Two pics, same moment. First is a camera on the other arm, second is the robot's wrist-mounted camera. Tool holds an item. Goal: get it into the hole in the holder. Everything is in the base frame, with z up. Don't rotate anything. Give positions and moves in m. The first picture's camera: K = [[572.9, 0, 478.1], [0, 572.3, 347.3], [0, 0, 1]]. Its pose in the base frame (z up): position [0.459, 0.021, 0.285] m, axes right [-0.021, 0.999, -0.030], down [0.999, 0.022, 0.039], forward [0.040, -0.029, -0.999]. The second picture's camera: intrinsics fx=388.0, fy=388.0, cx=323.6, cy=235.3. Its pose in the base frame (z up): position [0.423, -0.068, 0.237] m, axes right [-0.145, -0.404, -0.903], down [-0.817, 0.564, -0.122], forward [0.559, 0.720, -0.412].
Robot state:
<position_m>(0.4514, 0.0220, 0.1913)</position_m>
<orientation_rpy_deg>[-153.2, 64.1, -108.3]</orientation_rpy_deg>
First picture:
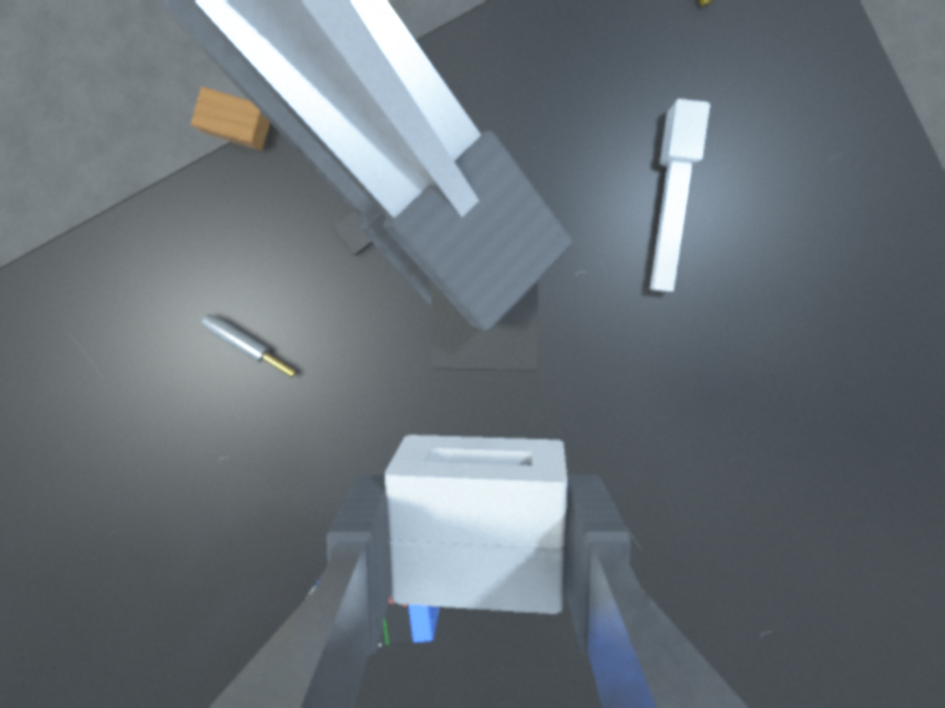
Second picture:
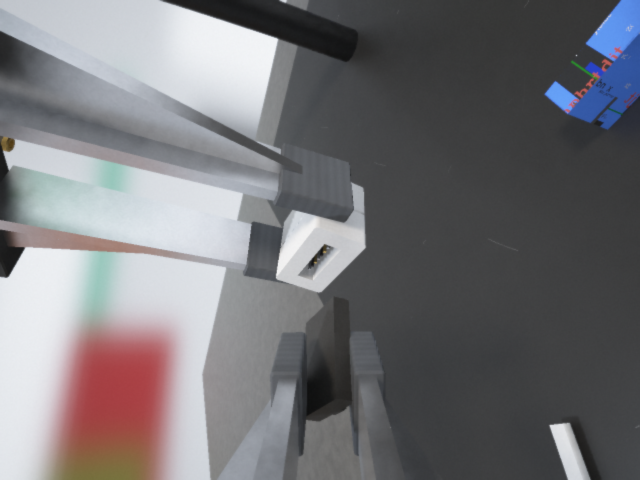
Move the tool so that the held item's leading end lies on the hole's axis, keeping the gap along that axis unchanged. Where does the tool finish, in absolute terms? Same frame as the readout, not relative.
(0.4522, 0.0210, 0.1948)

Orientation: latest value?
[-153.2, 64.1, -108.3]
